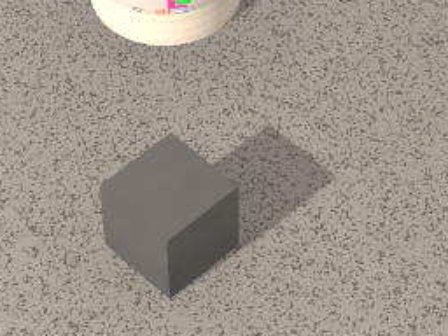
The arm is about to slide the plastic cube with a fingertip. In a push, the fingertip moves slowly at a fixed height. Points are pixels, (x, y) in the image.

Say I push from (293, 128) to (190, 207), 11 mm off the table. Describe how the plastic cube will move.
It slides along with almost no turn.

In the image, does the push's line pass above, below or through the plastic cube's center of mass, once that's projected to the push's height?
Through it

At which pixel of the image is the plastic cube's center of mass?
(170, 215)

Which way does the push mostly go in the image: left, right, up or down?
left
